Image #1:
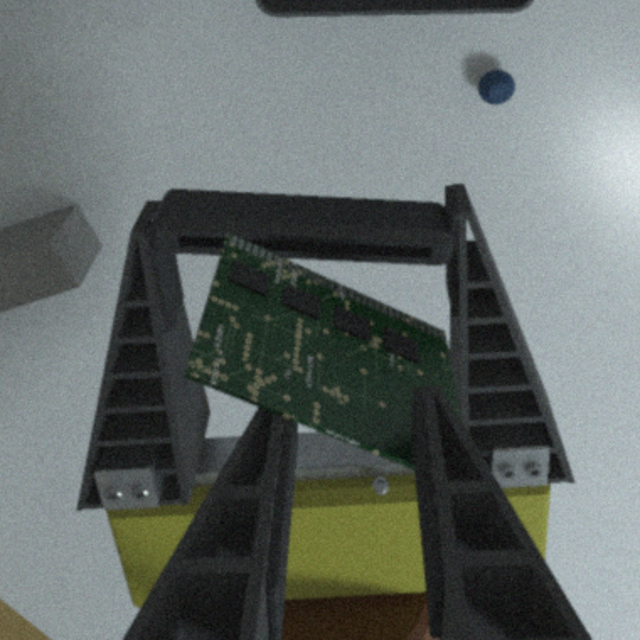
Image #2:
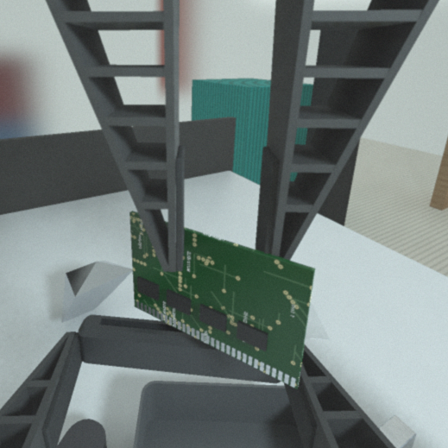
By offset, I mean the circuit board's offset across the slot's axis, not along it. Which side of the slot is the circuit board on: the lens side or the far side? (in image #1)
the far side
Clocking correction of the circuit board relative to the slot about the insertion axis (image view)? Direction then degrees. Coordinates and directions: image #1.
CCW 26 deg
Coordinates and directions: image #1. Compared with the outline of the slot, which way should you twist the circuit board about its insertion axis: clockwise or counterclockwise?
Twist it counterclockwise.
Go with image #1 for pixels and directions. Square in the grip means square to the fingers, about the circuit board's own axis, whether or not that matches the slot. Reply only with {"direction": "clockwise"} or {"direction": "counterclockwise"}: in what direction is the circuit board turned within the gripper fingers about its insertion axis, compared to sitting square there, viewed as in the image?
{"direction": "clockwise"}
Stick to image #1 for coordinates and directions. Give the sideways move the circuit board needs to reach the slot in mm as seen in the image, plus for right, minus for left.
-9 mm
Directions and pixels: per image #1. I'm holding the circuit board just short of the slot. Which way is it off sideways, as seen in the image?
Right.
